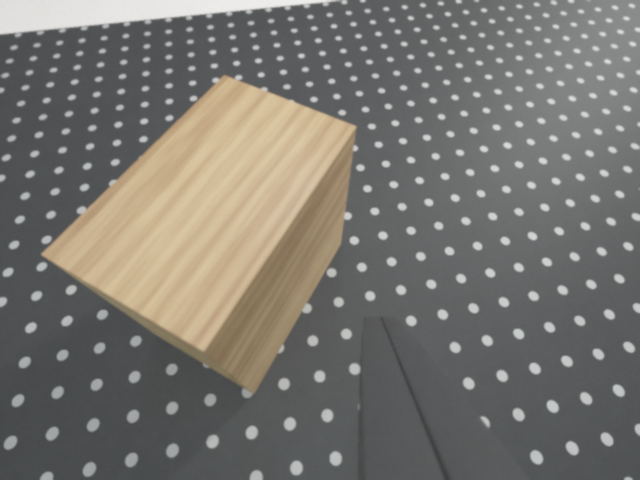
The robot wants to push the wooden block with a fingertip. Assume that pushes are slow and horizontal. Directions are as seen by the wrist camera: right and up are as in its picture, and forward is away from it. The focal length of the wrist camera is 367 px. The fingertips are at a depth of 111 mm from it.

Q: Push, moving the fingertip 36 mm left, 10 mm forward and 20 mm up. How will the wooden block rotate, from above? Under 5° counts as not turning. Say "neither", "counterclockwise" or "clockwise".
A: neither
